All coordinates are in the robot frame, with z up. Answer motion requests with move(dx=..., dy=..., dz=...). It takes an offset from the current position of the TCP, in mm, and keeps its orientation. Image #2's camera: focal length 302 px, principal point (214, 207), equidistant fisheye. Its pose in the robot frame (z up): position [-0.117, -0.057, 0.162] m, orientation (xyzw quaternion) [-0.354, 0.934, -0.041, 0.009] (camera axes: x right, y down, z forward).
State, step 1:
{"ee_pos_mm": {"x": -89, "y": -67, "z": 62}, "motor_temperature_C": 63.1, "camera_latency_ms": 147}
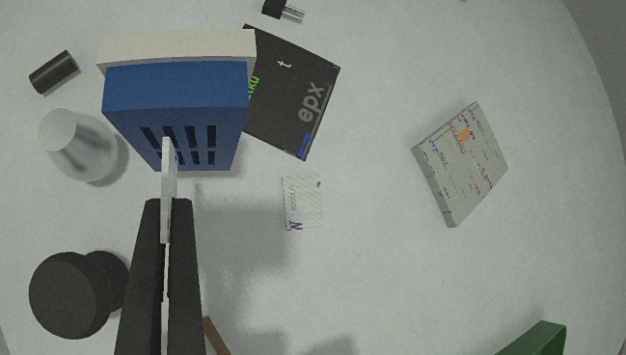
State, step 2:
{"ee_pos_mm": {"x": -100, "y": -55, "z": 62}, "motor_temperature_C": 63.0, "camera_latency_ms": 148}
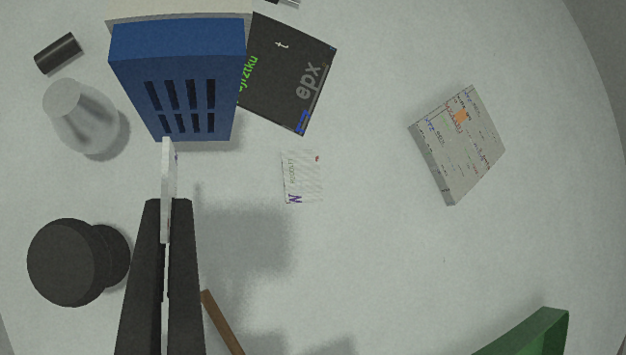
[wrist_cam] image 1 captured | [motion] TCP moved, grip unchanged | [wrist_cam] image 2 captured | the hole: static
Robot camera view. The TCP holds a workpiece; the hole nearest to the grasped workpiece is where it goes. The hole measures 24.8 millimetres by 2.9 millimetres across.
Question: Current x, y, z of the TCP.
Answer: {"x": -100, "y": -55, "z": 62}
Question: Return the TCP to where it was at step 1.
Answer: move(dx=11, dy=-12, dz=0)
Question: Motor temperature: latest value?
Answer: 63.0 C
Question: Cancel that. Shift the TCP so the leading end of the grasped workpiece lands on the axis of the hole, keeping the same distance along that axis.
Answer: move(dx=0, dy=0, dz=0)
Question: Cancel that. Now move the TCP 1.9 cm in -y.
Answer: move(dx=0, dy=-19, dz=0)
